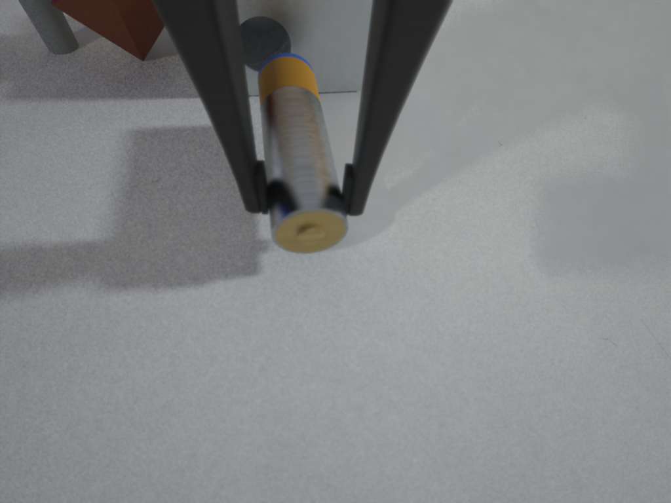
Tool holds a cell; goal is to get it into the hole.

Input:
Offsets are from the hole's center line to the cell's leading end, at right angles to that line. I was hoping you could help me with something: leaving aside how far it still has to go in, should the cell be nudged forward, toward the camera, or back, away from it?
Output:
forward

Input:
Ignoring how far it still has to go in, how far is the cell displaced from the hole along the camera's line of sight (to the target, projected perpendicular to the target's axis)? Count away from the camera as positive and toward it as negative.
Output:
+2.6 mm

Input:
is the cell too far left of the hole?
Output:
no

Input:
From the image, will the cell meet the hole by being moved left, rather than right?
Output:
Yes

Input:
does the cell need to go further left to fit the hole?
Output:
yes
